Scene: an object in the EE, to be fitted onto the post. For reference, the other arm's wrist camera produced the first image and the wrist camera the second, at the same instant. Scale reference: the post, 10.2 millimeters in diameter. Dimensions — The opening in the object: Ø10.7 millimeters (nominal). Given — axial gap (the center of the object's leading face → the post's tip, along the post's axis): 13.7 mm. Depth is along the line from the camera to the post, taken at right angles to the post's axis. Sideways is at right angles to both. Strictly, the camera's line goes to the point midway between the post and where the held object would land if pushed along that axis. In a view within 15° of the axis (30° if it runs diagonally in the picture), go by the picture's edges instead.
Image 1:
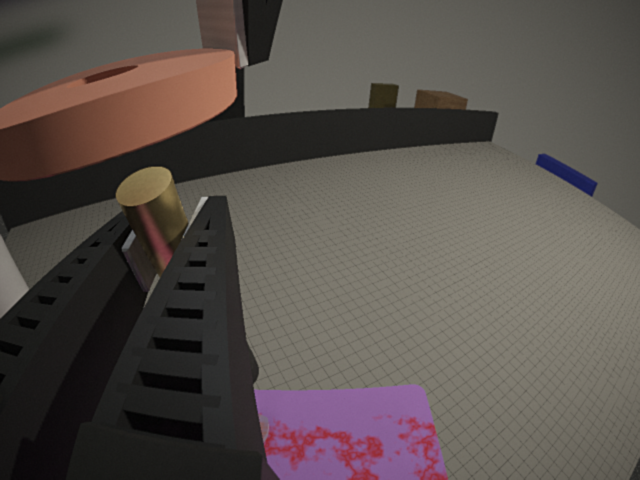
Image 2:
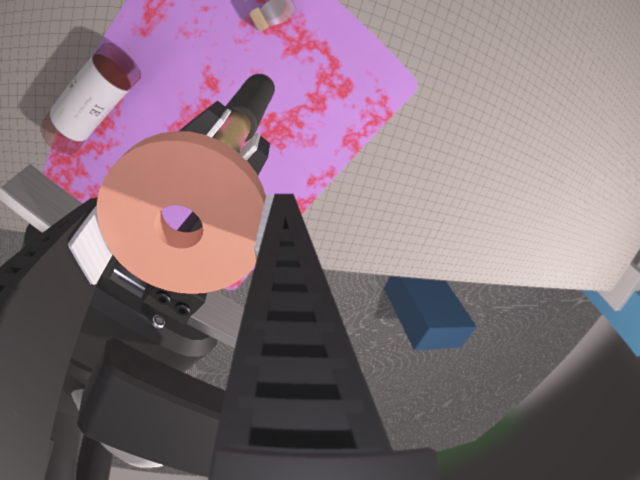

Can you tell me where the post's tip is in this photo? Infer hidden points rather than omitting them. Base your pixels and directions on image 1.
(143, 185)

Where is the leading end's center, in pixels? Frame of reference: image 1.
(109, 115)

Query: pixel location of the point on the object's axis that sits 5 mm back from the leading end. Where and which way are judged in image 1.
(103, 83)

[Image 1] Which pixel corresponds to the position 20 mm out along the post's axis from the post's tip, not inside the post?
(103, 74)

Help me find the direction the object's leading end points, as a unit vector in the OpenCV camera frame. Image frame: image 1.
[-0.03, 0.77, 0.64]

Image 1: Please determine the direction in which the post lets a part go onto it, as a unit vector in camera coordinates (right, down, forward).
[0.00, 0.66, 0.75]

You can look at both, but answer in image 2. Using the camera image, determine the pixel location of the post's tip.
(205, 179)

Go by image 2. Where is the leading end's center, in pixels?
(184, 212)

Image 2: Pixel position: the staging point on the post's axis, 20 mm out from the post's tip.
(179, 230)

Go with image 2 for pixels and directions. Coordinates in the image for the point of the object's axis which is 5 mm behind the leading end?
(179, 224)

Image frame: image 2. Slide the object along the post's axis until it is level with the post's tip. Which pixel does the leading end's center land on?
(201, 180)

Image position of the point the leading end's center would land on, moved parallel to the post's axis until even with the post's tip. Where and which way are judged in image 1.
(138, 188)

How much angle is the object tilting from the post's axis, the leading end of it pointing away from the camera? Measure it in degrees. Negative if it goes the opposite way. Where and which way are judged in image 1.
-6

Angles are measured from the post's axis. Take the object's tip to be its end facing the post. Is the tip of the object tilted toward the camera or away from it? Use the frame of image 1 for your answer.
toward

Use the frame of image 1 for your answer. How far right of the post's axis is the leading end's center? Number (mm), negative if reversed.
-1

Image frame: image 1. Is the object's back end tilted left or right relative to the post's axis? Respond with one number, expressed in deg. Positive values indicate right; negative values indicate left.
7
